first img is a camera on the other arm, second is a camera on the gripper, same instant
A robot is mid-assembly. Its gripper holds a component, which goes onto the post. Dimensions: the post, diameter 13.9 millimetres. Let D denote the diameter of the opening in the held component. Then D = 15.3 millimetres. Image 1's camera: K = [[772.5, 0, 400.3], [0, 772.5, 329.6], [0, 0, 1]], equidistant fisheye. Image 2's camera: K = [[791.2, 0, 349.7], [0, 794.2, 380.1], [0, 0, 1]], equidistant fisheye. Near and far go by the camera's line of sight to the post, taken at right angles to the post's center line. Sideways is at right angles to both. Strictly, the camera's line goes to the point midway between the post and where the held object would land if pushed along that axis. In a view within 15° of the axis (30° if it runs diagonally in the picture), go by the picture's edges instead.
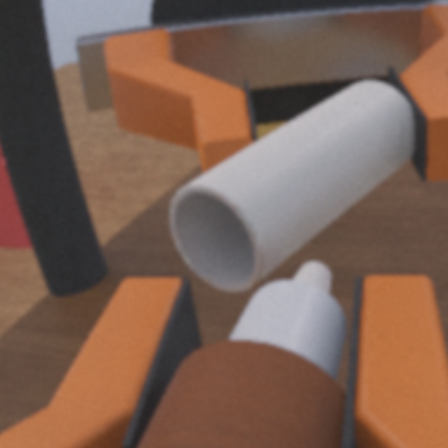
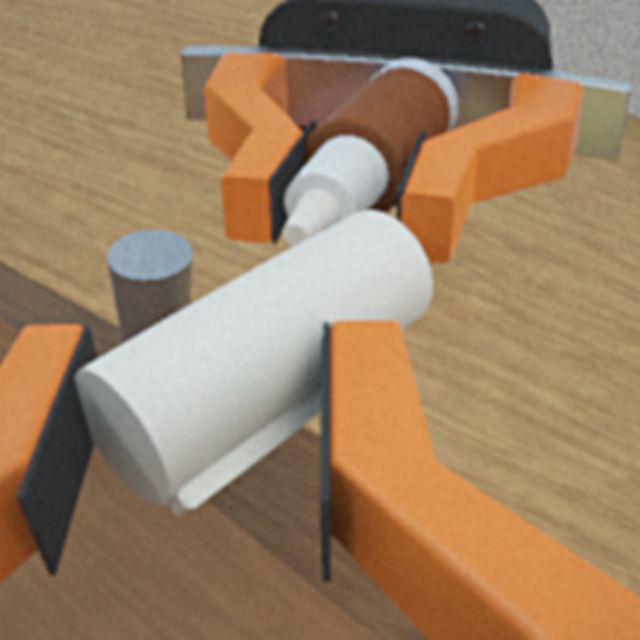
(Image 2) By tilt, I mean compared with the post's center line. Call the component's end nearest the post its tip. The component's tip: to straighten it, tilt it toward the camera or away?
Away, by 12°.

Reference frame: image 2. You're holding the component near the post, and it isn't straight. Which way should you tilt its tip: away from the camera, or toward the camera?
away

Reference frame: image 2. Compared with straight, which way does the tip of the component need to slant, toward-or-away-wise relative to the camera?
Away from the camera

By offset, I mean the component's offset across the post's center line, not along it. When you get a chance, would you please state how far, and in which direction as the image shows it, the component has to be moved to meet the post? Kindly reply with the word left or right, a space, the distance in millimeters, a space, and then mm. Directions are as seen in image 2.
left 13.5 mm

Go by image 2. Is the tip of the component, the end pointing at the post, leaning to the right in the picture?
Yes

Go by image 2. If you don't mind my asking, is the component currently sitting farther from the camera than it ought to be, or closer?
closer

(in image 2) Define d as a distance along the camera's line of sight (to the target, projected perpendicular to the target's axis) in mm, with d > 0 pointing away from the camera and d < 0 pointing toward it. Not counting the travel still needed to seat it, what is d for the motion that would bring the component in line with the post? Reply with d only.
9.3

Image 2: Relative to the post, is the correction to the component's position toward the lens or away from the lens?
Away from the lens
